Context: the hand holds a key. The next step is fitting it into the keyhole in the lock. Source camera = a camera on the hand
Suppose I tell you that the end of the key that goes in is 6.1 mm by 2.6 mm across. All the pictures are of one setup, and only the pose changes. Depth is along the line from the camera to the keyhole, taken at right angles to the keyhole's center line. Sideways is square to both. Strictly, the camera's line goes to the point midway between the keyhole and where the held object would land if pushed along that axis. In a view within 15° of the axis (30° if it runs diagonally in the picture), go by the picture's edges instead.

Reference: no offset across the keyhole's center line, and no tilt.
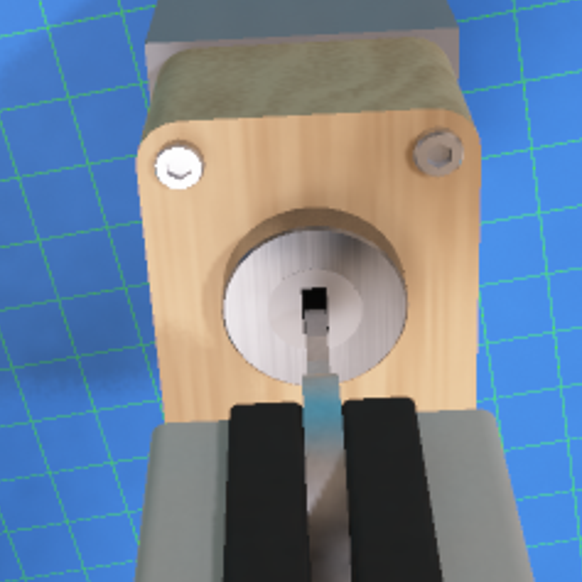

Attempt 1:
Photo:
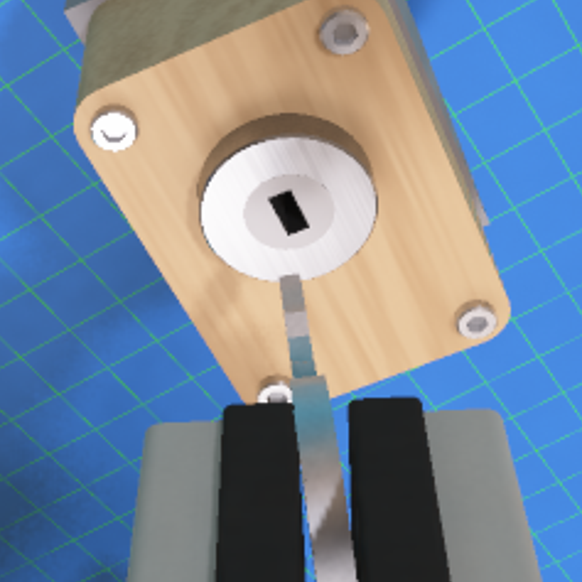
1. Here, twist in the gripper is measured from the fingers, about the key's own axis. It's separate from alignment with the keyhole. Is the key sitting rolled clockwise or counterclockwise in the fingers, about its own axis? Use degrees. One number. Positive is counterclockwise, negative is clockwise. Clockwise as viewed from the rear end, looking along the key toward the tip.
3

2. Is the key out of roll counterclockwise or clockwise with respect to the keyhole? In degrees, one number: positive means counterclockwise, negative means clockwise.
-18
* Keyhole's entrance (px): (289, 212)
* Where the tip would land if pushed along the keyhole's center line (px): (282, 222)
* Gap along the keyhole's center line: 12.5 mm

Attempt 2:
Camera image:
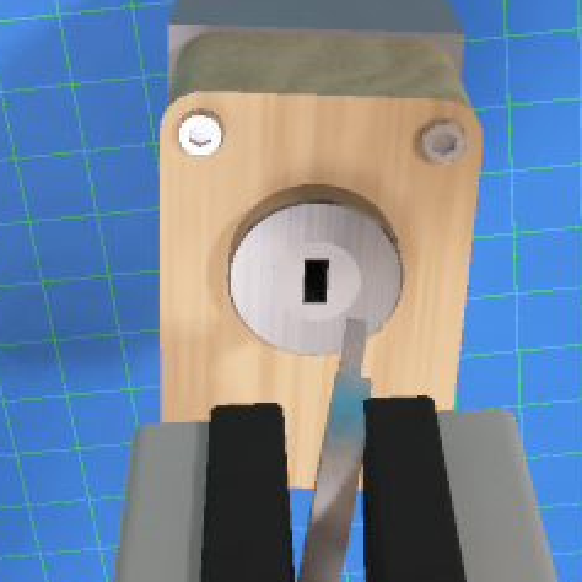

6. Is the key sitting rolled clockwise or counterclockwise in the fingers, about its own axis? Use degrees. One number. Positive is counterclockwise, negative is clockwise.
-11

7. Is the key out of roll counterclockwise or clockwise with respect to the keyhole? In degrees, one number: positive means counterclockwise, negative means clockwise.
-6
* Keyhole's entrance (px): (315, 281)
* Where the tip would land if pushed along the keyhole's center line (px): (350, 283)
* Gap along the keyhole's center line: 11.4 mm

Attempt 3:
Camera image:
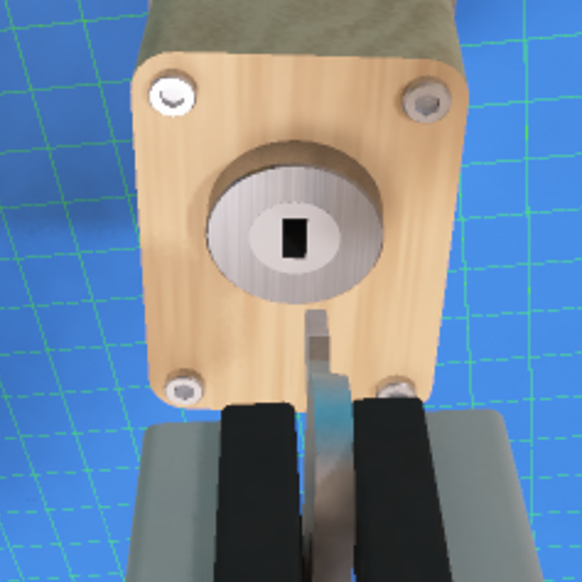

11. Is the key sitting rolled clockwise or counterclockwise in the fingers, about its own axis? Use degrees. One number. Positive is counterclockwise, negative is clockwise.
-5

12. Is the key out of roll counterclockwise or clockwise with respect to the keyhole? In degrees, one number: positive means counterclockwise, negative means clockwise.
-1
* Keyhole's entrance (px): (294, 238)
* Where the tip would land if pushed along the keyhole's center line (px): (315, 257)
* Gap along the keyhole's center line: 11.7 mm

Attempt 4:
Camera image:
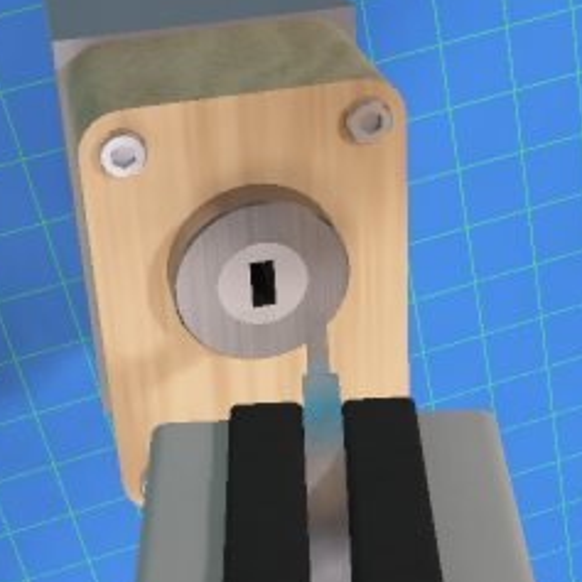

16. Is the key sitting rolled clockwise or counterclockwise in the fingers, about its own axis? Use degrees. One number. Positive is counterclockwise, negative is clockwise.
0

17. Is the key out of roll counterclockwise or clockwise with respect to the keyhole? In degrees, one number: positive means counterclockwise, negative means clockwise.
0
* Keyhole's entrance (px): (263, 283)
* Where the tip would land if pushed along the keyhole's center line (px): (299, 284)
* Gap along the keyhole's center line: 8.3 mm

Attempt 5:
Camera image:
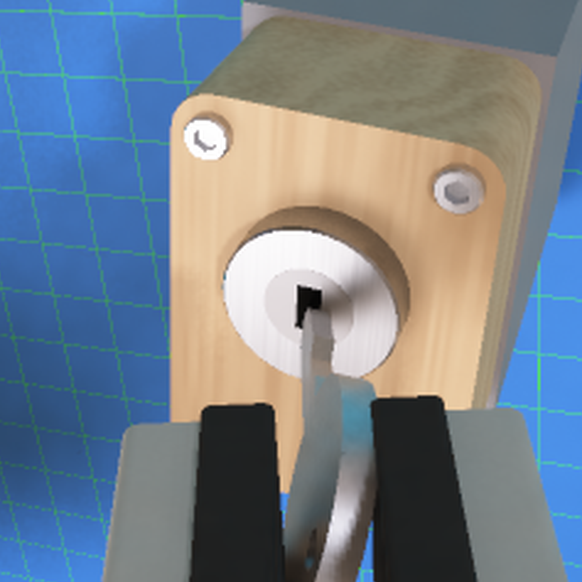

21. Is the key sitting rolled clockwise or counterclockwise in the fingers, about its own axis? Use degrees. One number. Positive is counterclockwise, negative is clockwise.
-17

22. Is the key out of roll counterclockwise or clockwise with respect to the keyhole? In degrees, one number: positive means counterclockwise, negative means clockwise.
-11
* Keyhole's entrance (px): (308, 308)
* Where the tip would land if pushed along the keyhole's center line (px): (318, 311)
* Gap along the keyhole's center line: 1.1 mm

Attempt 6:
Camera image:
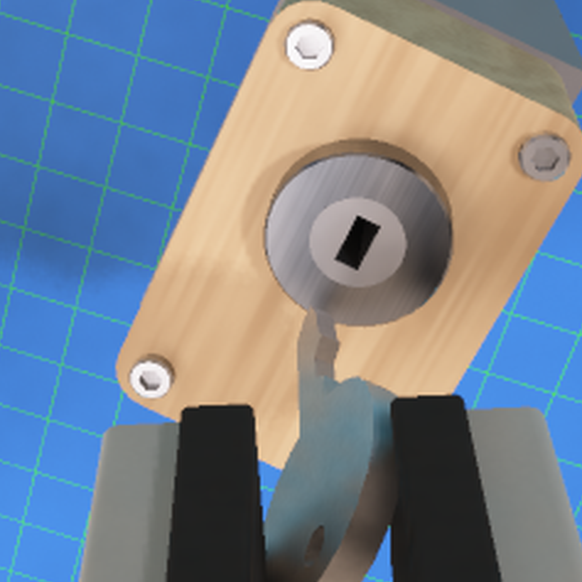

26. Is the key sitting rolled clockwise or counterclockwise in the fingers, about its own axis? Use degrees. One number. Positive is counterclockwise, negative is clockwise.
-30

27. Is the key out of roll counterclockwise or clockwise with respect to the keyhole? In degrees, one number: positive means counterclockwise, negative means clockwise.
-3
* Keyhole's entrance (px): (357, 242)
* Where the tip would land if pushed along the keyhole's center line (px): (318, 306)
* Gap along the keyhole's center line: 2.6 mm

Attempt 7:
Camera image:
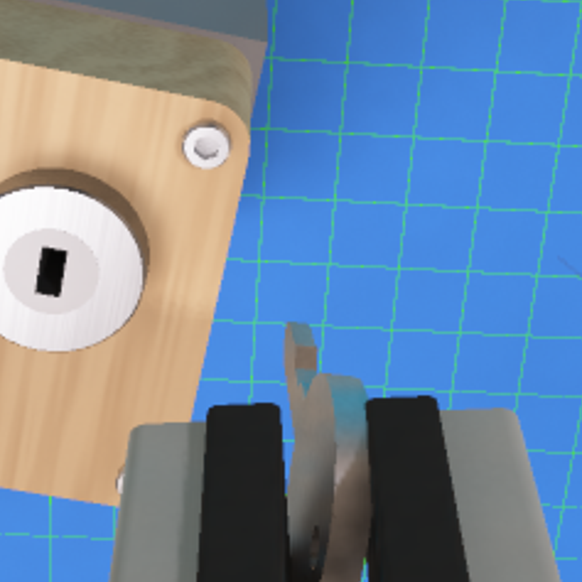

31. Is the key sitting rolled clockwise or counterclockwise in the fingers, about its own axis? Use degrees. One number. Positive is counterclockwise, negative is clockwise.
-13

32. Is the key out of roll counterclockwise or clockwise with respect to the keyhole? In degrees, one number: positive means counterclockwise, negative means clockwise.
2
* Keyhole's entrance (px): (51, 271)
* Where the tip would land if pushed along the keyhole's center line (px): (295, 319)
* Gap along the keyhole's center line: 2.5 mm
